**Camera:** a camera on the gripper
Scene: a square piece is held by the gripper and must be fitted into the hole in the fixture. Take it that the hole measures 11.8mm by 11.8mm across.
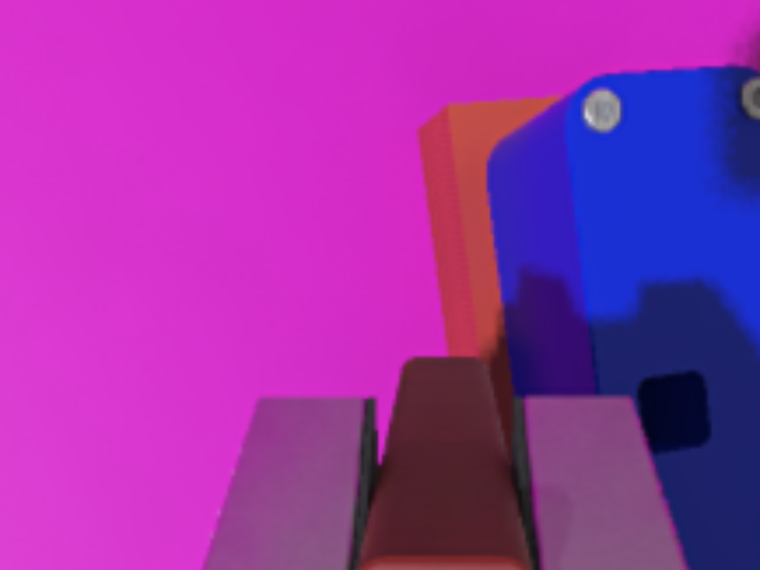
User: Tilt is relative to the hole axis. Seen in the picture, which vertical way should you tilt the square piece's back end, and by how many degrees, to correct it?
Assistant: Up, 11°

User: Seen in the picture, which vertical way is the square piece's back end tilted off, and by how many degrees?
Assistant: Down, 11°

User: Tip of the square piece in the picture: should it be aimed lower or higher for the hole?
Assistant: lower

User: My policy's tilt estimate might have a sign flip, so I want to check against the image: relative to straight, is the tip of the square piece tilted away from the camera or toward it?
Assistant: The tip is tilted away from the camera.

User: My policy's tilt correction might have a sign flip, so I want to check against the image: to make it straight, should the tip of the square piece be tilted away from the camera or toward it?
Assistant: The tip should be tilted toward the camera.

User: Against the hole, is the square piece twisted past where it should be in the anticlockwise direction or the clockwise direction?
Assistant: clockwise

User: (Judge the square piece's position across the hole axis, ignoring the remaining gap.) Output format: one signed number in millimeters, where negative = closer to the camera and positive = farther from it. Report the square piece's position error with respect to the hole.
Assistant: -41.6

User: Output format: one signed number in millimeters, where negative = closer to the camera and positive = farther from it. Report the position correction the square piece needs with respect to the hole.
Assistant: 41.6

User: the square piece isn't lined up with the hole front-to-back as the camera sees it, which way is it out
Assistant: forward, toward the camera

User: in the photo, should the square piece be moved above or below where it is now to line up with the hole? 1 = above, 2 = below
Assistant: 2

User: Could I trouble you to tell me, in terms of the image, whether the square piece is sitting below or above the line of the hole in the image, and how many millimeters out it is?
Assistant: Above, 2.6 mm

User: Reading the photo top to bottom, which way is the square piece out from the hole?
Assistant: Toward the top
